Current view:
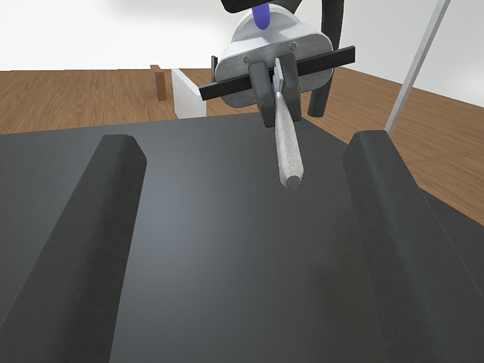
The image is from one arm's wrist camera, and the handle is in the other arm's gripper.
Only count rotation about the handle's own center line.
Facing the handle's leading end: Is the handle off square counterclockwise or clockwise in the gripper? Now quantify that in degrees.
Clockwise, 19°
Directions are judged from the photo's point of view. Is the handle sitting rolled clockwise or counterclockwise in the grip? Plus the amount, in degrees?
Clockwise, 19°
